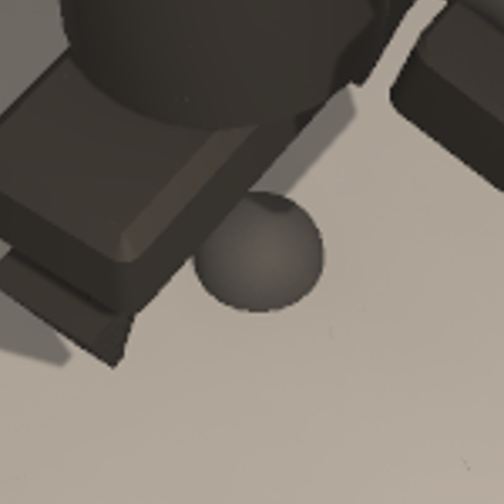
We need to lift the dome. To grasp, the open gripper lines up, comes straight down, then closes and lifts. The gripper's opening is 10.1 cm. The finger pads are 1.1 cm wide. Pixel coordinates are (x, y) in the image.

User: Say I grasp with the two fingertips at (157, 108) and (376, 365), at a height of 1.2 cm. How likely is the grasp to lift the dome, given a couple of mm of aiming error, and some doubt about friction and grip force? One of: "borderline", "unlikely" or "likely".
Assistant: unlikely
